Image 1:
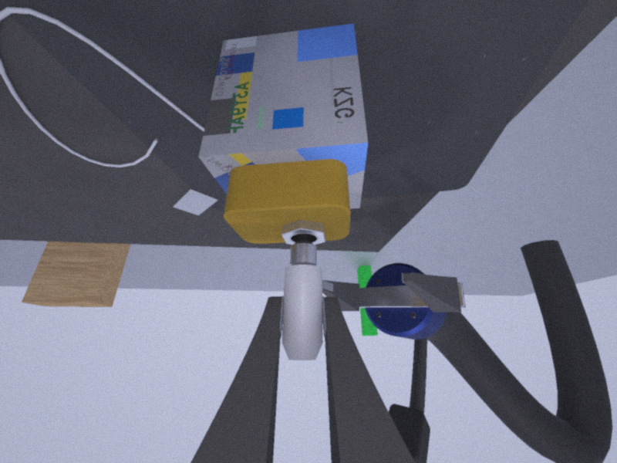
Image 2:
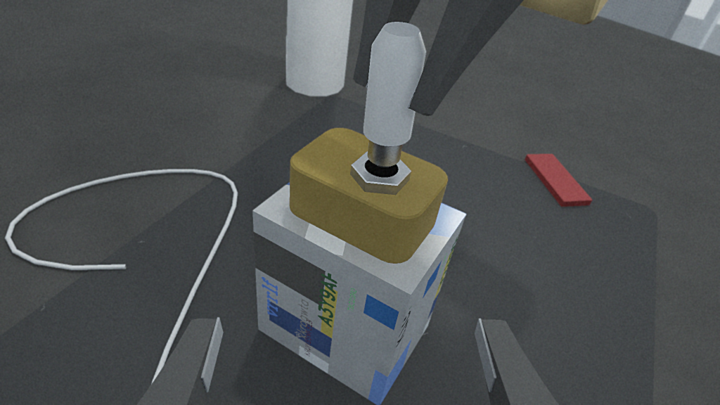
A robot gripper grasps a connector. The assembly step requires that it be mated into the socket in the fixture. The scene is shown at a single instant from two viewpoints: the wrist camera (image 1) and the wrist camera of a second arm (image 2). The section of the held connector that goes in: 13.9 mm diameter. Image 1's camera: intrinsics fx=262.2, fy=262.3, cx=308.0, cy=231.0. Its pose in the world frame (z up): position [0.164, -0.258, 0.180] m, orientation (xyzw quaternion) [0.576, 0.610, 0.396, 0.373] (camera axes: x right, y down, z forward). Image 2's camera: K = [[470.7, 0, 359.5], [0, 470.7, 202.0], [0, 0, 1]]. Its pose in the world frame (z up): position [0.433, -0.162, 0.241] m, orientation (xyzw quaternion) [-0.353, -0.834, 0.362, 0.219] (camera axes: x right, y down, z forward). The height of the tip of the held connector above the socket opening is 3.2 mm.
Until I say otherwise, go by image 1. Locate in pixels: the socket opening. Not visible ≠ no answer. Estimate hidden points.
[304, 238]
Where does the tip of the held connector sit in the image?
[303, 243]
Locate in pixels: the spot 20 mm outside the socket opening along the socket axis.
[303, 274]
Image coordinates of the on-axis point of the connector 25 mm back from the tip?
[303, 290]
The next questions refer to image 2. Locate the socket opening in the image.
[381, 167]
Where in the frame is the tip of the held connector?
[383, 160]
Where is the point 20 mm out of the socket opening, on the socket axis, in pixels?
[388, 126]
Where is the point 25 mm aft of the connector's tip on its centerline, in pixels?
[390, 108]
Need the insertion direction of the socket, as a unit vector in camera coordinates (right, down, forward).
[-0.11, 0.76, 0.64]
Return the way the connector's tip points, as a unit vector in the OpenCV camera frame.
[-0.08, 0.74, 0.67]
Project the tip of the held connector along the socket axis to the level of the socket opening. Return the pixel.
[382, 166]
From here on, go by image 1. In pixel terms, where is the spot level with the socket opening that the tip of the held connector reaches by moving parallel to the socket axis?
[303, 238]
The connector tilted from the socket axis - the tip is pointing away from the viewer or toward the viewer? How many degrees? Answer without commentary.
3° toward
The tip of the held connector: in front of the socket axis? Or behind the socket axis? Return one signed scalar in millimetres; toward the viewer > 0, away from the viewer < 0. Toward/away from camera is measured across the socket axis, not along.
0.7
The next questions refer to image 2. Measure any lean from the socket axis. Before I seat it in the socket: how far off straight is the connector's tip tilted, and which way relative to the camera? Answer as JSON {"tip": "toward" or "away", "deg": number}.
{"tip": "away", "deg": 2}
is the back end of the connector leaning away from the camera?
no
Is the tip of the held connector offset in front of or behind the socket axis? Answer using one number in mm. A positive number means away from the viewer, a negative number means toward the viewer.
0.7
